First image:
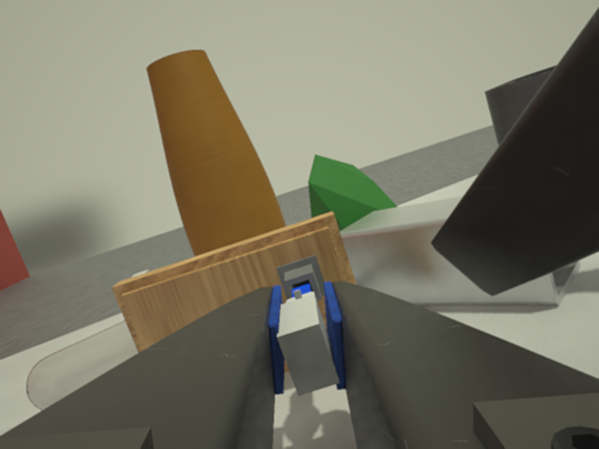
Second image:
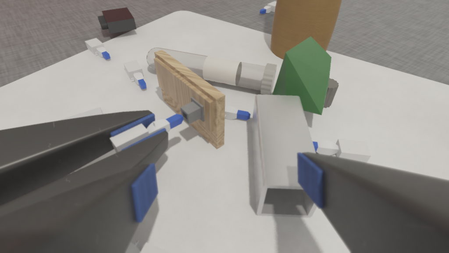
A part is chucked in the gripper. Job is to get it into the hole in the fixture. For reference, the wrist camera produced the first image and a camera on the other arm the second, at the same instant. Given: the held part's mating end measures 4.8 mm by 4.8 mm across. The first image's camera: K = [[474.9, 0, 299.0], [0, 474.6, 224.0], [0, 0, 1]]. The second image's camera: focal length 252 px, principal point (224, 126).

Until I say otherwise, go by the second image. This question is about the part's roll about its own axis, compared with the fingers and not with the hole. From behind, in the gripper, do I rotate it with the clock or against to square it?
with
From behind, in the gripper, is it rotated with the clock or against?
against
